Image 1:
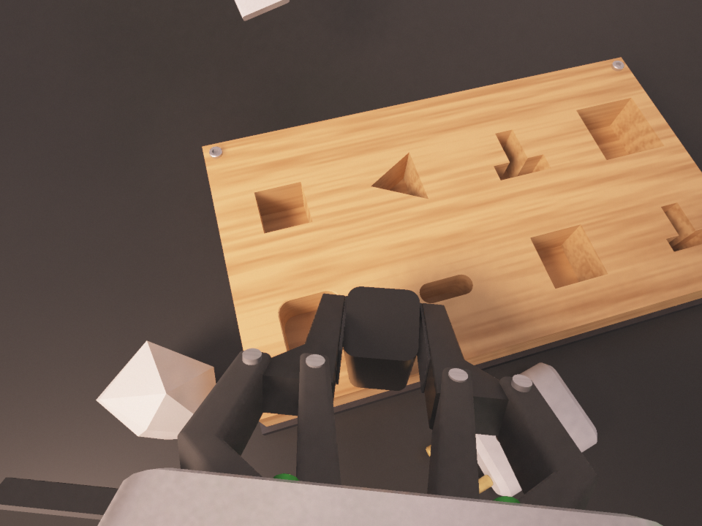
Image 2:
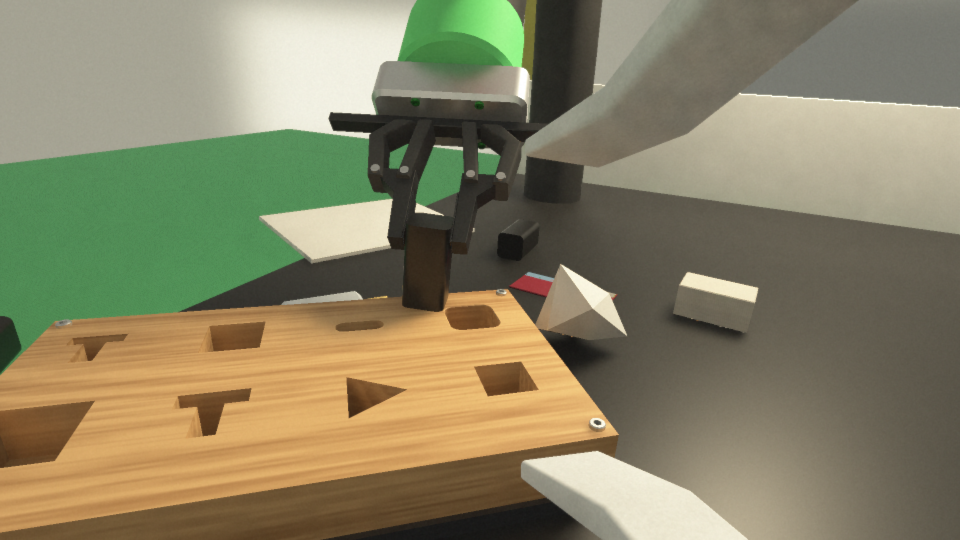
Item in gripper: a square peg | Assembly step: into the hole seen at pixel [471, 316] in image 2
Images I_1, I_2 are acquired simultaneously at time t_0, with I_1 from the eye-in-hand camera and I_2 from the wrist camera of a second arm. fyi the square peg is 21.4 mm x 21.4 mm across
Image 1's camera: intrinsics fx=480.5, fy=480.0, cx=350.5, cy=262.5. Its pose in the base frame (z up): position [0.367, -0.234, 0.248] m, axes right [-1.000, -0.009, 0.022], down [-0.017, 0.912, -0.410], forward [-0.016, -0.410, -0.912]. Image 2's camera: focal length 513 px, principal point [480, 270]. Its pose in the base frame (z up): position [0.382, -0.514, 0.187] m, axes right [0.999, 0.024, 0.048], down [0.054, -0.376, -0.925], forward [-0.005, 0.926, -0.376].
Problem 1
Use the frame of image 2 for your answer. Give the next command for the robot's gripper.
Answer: Tilt the square peg's top 3° left, pivoting on its lower end. Twist it 22° counterclockwise, as seen from its top. Move the square peg 23 mm right and 15 mm closer to the camera. Then guide it straight in.

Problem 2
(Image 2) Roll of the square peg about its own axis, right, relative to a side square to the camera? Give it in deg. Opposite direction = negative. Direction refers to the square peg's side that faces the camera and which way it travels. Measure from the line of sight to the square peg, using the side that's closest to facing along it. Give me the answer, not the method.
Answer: -10
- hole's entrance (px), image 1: [314, 324]
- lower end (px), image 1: [379, 359]
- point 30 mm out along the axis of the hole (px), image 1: [310, 297]
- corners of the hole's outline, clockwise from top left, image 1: [276, 303], [336, 287], [354, 346], [290, 363]
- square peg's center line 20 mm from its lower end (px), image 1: [380, 344]
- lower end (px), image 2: [425, 300]
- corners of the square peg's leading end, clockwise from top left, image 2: [410, 288], [449, 294], [442, 312], [400, 306]
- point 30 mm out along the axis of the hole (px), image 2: [474, 259]
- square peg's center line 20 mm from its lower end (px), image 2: [428, 264]
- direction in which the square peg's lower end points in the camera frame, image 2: [-0.11, 0.91, 0.40]
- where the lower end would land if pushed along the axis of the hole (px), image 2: [425, 301]
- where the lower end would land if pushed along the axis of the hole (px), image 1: [379, 360]

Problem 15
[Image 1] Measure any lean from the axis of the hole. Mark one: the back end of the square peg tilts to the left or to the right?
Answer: left

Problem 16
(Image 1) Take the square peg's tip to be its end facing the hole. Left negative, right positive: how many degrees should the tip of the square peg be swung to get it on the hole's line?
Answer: -3°

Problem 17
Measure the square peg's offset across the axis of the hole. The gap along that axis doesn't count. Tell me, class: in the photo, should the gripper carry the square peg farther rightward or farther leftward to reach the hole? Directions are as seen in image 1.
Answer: It should carry it farther leftward.

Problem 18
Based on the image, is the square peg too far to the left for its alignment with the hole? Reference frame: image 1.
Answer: No
